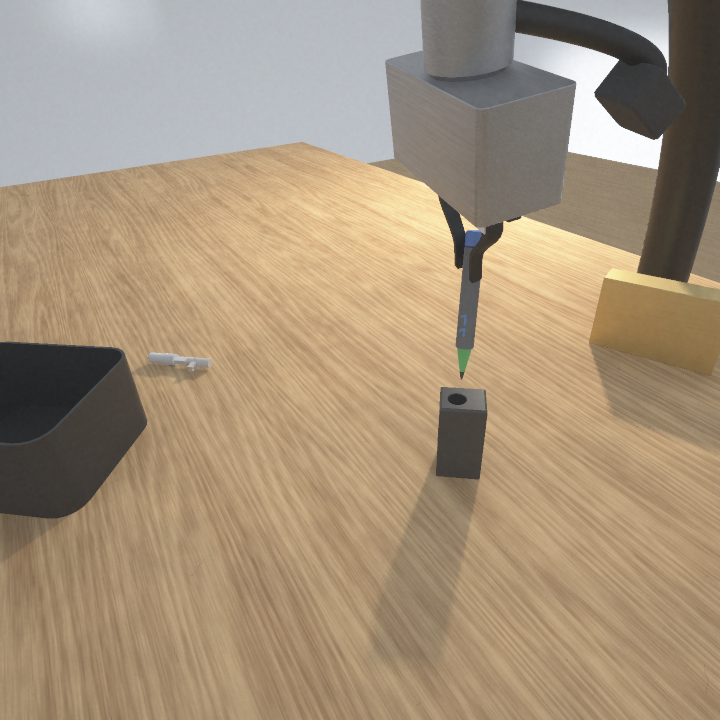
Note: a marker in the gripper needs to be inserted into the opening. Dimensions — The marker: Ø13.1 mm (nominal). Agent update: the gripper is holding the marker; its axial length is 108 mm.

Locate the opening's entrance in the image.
[457, 398]
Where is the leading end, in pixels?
[461, 379]
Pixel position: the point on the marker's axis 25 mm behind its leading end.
[464, 347]
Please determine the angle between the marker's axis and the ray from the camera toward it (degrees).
69.4
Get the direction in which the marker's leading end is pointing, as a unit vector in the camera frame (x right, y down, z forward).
[-0.03, 0.94, 0.33]
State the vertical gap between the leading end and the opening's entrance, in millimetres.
20.5
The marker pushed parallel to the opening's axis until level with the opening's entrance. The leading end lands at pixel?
[459, 401]
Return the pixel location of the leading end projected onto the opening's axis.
[458, 377]
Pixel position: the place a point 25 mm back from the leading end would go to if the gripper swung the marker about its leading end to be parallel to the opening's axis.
[463, 350]
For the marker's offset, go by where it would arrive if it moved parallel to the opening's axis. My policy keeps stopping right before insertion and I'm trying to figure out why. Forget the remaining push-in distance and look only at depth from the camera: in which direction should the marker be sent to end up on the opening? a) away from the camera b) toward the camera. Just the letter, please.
a
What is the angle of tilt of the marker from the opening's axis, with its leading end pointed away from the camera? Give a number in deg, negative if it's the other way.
-14.3
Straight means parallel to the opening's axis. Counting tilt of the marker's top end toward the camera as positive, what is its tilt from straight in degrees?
-14.3°
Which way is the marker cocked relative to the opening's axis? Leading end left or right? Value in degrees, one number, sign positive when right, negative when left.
-0.8
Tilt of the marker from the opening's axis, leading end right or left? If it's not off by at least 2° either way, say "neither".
neither
